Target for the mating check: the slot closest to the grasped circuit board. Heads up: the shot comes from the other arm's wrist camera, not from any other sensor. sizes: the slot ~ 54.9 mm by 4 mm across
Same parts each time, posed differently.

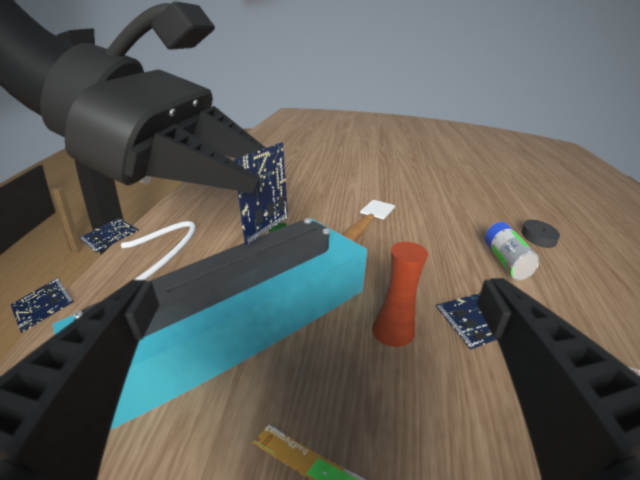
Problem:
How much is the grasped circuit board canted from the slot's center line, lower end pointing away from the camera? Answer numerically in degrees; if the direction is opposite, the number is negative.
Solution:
-4

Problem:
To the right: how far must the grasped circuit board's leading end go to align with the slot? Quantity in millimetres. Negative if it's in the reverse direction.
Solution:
15

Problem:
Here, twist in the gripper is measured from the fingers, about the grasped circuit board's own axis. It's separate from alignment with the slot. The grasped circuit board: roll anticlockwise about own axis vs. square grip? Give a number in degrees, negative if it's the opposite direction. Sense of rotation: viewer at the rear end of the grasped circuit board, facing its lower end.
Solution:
-22

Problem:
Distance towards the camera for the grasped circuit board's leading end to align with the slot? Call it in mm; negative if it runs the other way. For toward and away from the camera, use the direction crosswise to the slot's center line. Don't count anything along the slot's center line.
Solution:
5
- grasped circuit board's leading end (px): (267, 229)

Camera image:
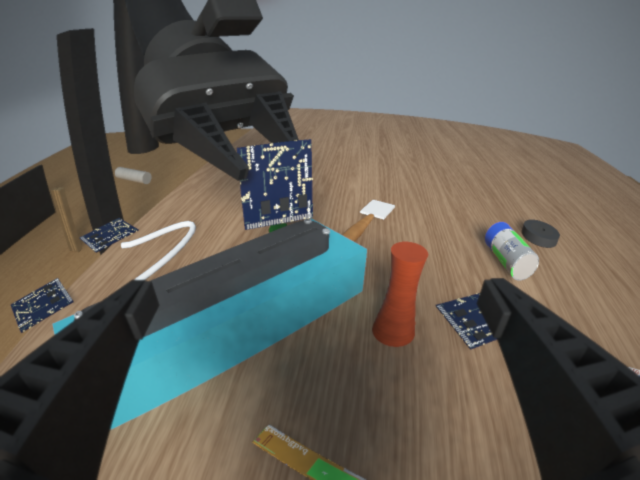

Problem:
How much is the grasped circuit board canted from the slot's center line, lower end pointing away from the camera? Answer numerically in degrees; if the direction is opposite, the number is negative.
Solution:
-3

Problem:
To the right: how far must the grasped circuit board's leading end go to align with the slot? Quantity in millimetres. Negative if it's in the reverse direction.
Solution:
7

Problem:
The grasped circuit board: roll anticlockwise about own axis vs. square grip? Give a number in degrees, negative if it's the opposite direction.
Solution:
-19

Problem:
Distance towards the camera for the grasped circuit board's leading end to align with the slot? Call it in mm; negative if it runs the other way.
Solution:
7
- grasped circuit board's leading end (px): (279, 223)

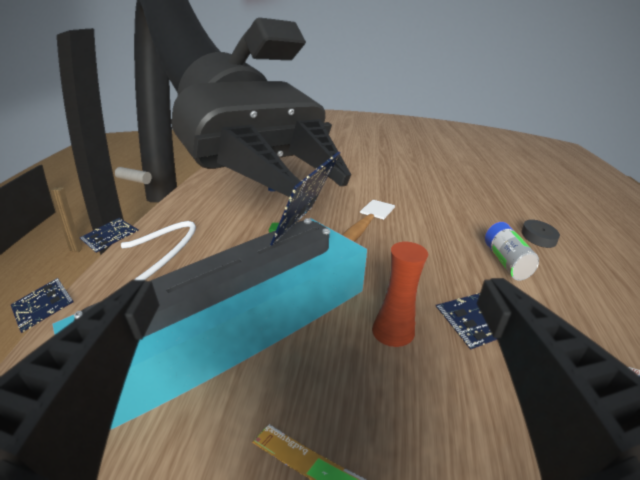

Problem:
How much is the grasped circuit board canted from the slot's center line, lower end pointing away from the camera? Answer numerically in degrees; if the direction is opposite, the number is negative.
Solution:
23

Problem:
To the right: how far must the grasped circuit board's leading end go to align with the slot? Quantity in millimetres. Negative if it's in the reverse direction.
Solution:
-2

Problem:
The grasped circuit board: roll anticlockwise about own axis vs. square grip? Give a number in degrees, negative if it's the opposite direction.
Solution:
21

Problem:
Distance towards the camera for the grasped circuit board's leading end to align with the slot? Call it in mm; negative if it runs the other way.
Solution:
7
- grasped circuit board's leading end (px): (292, 225)

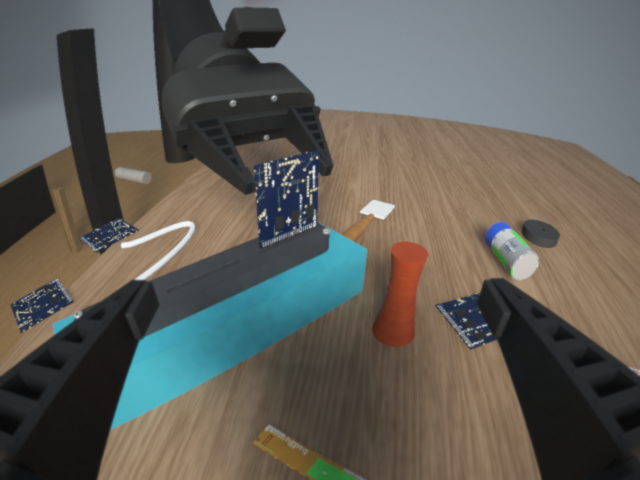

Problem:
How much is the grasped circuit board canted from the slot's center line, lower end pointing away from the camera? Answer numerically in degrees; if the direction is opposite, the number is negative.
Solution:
0

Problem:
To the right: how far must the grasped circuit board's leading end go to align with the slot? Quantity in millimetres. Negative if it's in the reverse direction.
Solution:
0

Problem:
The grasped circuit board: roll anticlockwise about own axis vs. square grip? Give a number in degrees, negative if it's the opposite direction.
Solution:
7

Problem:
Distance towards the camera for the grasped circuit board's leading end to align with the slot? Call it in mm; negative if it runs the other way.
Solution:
1
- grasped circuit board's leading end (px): (289, 236)

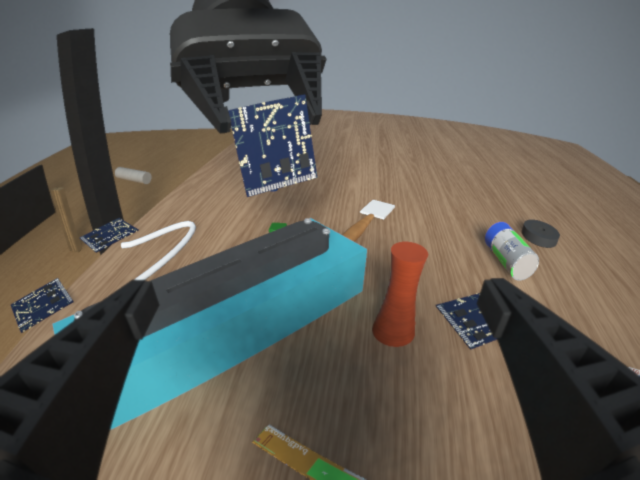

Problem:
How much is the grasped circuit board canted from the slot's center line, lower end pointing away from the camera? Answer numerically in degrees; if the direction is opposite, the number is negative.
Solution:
-4

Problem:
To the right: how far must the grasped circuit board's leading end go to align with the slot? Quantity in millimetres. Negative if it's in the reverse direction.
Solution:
4

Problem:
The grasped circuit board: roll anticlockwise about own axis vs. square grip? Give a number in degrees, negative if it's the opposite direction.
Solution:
-1

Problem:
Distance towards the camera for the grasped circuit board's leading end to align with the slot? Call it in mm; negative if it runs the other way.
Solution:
5
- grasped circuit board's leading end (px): (282, 186)

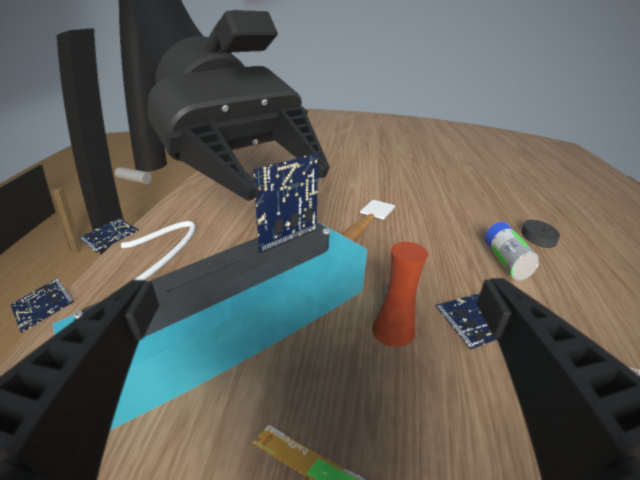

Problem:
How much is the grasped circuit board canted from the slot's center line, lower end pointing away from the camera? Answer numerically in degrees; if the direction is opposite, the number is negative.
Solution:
0

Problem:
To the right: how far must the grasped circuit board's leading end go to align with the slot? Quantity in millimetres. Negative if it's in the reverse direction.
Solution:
0

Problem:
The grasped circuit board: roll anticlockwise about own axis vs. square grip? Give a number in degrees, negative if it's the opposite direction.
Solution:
0

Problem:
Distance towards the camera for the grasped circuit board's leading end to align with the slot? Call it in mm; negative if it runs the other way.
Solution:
0
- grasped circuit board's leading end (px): (289, 239)
